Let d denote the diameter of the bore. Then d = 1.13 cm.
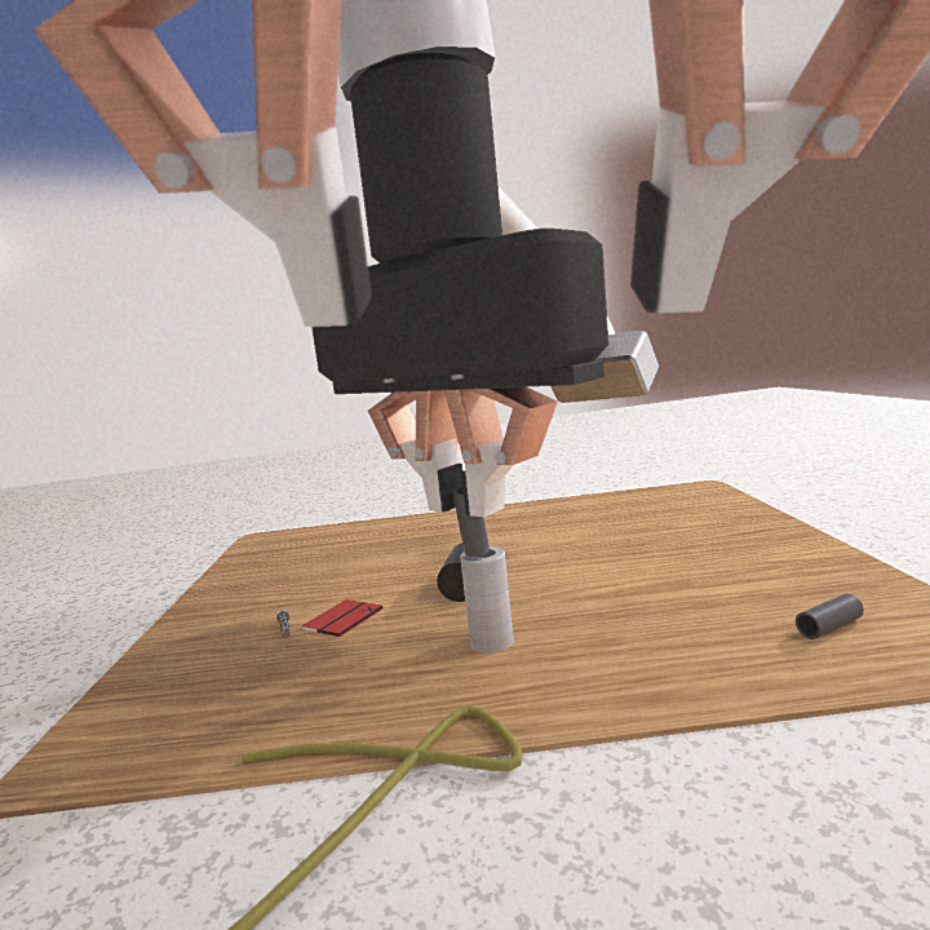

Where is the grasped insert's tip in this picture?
[477, 550]
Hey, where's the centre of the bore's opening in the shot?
[482, 553]
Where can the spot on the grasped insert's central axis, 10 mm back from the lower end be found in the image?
[472, 528]
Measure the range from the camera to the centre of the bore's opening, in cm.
26.9 cm
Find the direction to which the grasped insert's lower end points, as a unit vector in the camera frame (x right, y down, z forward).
[0.18, 0.93, 0.31]
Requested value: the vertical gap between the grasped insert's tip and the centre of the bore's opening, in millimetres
2
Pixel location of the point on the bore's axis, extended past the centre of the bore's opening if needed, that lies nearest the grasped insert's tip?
[481, 547]
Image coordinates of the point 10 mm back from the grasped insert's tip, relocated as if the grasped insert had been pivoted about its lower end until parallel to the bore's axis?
[474, 527]
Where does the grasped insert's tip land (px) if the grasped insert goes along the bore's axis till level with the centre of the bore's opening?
[477, 556]
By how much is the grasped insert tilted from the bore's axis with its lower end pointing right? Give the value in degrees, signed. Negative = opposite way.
4
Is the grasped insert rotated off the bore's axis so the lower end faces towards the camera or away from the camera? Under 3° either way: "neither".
away
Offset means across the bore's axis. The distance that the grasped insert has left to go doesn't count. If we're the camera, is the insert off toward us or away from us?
toward us
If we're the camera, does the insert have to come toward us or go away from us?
away from us
